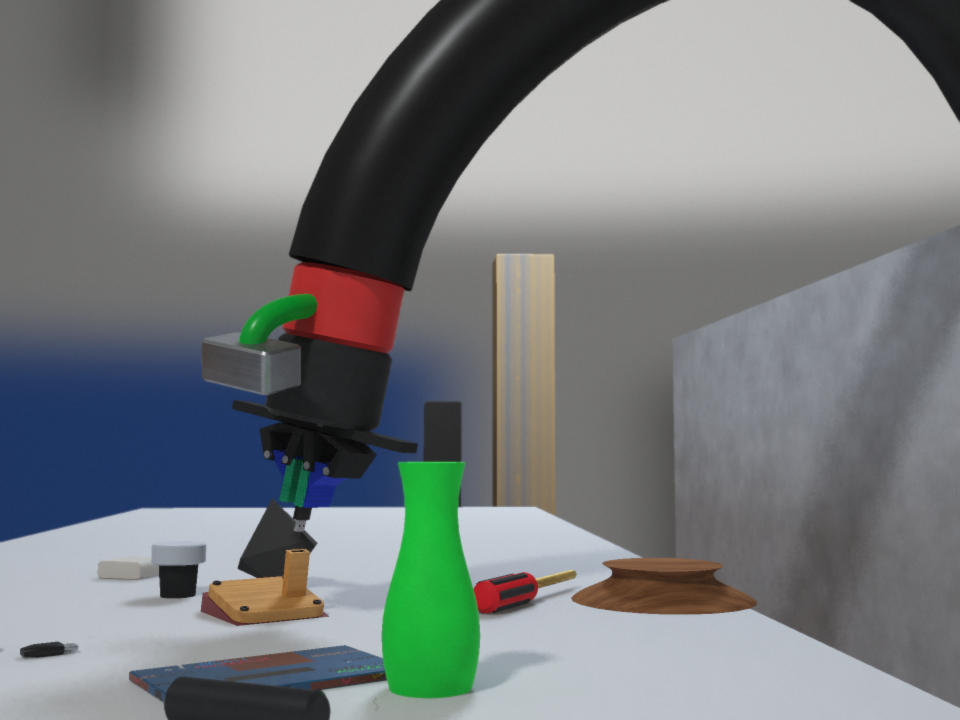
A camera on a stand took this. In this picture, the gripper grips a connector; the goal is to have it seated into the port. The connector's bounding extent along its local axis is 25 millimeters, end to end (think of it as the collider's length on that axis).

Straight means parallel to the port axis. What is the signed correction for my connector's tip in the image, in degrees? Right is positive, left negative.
5°

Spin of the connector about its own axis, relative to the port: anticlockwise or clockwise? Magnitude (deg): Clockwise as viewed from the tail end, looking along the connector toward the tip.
Unclear from this view: probably between 11° anticlockwise and 44° anticlockwise. I'd look again from closer, or from another side.
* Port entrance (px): [298, 551]
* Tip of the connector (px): [298, 530]
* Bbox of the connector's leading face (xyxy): [293, 530, 304, 531]
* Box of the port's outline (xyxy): [290, 550, 305, 552]
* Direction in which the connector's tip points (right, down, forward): [-0.19, 0.98, -0.01]
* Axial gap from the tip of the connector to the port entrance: 11.8 mm
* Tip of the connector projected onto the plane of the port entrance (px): [297, 550]
